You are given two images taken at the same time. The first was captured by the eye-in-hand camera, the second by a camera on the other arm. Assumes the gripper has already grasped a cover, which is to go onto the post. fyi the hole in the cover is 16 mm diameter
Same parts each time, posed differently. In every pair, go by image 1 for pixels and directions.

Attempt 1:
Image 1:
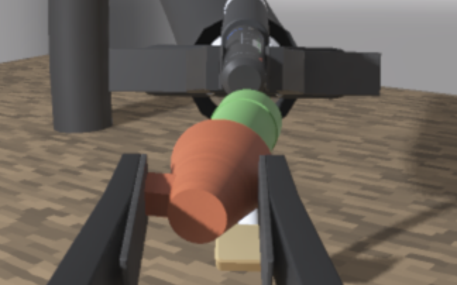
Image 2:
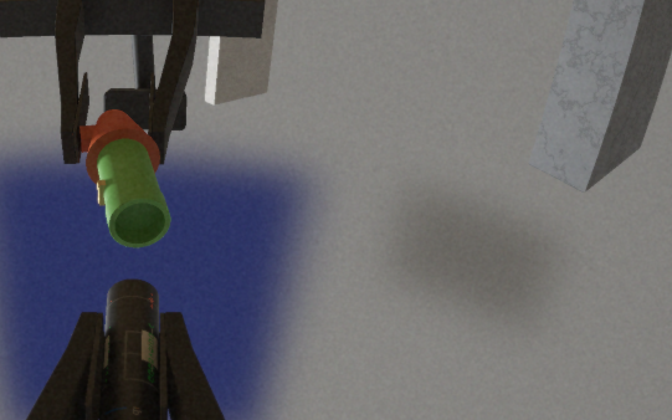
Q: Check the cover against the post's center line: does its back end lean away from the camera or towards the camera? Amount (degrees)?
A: 0 deg
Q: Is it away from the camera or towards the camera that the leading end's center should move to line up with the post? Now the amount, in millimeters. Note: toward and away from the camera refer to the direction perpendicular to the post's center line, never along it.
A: Towards, 4.5 mm
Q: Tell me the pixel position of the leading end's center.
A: (248, 121)
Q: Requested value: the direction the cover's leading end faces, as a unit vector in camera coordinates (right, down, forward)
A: [0.20, -0.36, 0.91]
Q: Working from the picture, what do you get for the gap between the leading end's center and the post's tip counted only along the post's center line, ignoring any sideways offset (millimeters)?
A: 26.7 mm

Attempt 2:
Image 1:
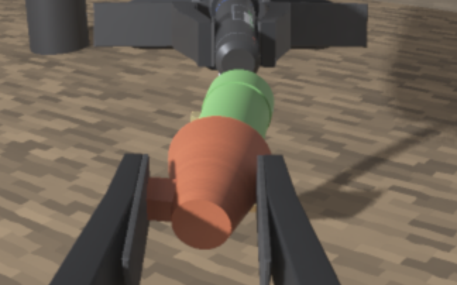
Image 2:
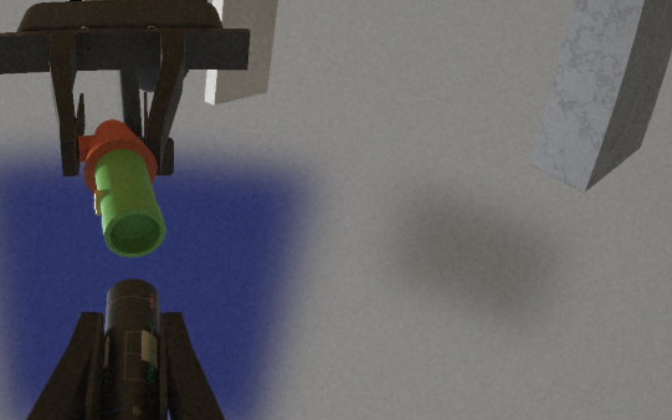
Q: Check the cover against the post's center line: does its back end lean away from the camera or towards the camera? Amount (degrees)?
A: Towards, 1 deg
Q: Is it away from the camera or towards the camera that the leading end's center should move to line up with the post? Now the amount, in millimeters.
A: Towards, 0.1 mm
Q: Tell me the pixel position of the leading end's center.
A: (240, 100)
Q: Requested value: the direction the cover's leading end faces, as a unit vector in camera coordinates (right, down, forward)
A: [0.15, -0.48, 0.86]
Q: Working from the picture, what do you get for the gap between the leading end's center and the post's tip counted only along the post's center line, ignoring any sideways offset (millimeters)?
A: 27.1 mm

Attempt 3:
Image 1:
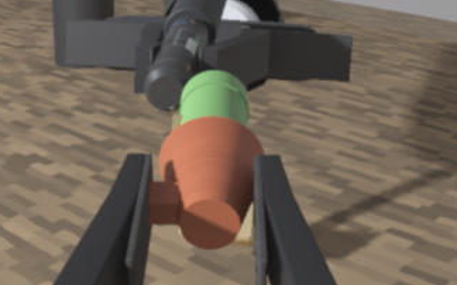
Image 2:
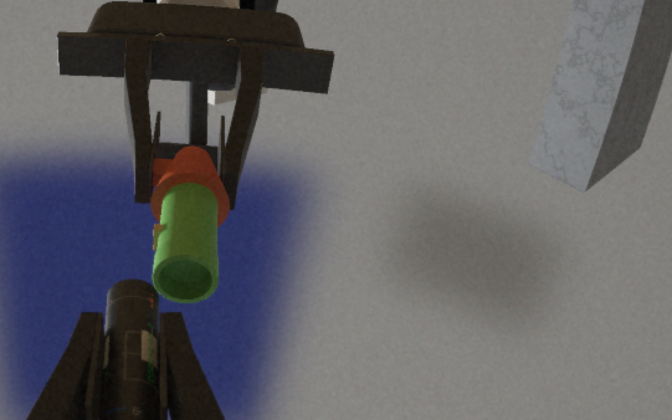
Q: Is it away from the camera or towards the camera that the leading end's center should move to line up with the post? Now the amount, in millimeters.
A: Away, 5.0 mm
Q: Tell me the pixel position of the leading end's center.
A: (215, 101)
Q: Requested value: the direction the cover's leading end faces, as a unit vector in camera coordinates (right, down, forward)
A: [0.00, -0.48, 0.88]
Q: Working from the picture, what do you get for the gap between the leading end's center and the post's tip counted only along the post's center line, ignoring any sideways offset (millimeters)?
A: 6.5 mm

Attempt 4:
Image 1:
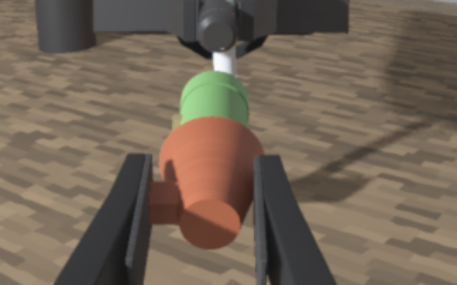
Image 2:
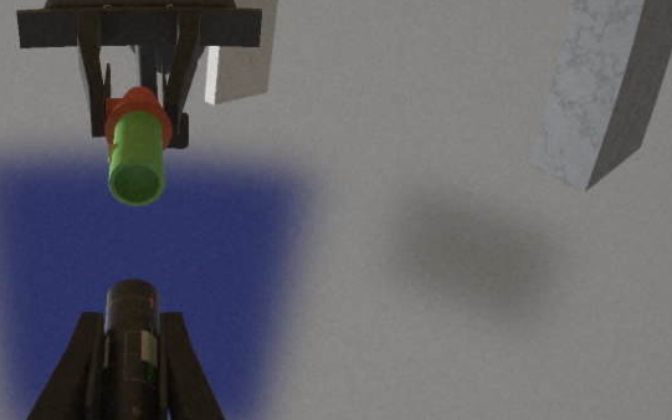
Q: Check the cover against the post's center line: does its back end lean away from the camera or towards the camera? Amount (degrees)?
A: 0 deg
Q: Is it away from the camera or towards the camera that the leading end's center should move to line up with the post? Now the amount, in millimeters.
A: 0.0 mm
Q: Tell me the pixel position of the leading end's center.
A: (215, 101)
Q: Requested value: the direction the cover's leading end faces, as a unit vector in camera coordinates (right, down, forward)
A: [0.00, -0.48, 0.88]
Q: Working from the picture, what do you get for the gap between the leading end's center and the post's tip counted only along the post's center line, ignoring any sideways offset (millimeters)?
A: 55.6 mm

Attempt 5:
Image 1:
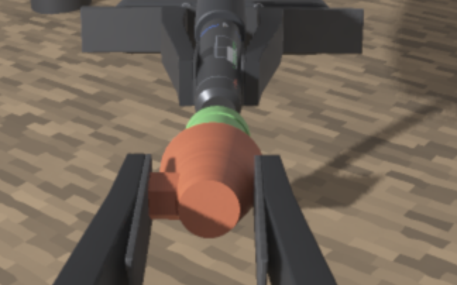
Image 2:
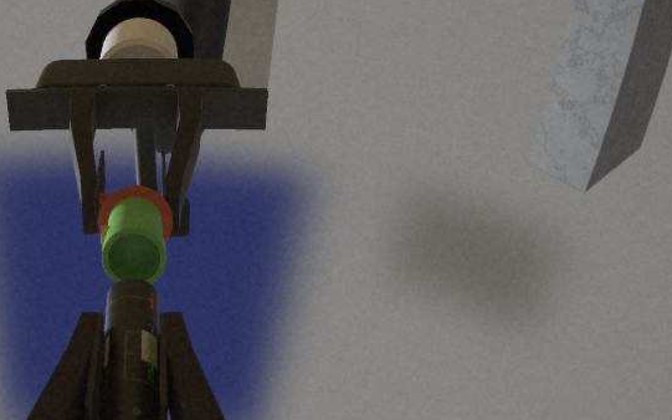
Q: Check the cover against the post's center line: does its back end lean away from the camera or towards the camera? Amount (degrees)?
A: Towards, 20 deg
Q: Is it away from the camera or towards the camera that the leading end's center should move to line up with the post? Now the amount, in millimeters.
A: Towards, 0.4 mm
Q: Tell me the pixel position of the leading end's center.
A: (217, 138)
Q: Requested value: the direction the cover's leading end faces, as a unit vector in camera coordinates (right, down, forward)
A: [0.02, -0.26, 0.97]
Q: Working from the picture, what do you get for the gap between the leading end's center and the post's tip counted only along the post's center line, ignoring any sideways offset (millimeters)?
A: 14.7 mm
